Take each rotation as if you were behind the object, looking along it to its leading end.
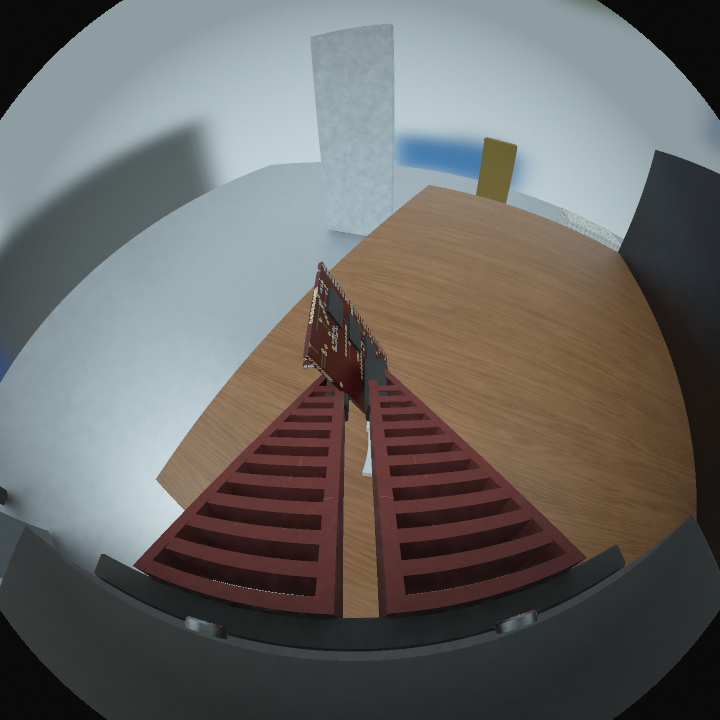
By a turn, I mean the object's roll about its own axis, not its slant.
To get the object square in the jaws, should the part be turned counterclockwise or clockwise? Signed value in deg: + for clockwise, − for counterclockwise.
+27

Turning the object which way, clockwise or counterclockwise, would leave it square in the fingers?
Clockwise
